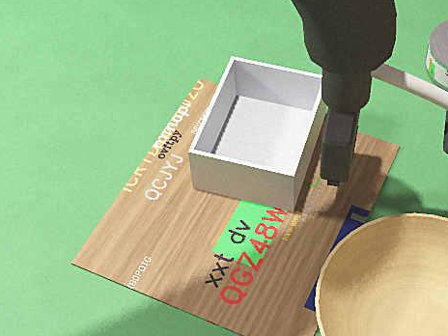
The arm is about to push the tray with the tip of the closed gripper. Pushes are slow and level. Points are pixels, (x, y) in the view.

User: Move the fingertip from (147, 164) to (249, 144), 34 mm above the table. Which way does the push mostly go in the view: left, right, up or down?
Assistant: right

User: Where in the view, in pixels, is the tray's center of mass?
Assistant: (261, 135)

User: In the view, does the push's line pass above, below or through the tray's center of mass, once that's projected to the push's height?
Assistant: Below it

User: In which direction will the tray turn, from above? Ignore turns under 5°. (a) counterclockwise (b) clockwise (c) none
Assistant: a
